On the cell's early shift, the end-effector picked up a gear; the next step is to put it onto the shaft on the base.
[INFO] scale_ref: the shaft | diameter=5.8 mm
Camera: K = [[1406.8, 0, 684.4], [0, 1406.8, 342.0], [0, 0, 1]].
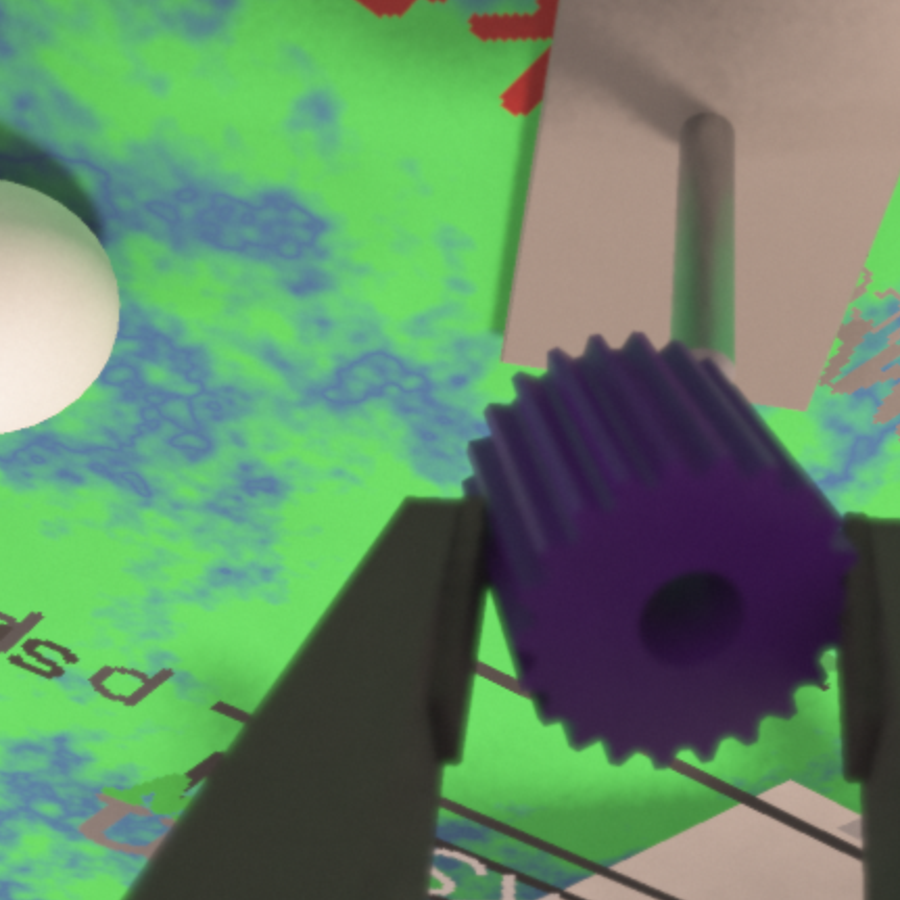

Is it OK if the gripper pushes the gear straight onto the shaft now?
No. Swing the gear's back end 17° to the left and 23° further from the camera, pivoting on its leading end. Move the gear 7.1 mm to the right and 0.9 mm nearer to the camera. Then slide it straight on.
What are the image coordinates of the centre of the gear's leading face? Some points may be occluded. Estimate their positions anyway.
(612,471)
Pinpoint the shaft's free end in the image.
(701,372)
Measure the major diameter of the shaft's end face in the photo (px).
67
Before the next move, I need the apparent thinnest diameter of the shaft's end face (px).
47
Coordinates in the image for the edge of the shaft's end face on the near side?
(703,348)
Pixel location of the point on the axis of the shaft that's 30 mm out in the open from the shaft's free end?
(694,670)
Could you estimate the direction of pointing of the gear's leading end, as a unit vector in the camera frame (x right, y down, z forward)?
[-0.29, -0.37, 0.88]
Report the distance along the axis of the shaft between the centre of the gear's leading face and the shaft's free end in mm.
11.0 mm
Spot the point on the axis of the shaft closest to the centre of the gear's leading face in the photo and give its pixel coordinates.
(699,468)
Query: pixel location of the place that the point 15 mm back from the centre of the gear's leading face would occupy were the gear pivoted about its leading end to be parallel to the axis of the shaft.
(599,625)
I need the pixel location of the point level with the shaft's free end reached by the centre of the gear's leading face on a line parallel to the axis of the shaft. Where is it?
(620,375)
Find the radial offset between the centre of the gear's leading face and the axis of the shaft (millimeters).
7.1
